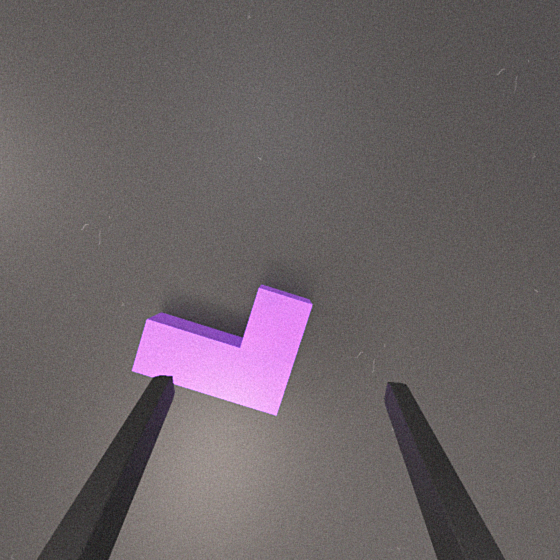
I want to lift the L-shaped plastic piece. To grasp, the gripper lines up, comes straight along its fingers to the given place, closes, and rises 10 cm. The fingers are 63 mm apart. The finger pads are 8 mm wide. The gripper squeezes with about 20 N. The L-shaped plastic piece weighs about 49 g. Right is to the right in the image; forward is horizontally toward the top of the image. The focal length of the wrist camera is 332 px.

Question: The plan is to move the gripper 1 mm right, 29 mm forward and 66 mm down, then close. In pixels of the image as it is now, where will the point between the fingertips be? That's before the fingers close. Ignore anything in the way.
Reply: (283, 276)

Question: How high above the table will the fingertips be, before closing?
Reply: 16 mm

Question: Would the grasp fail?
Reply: Yes.
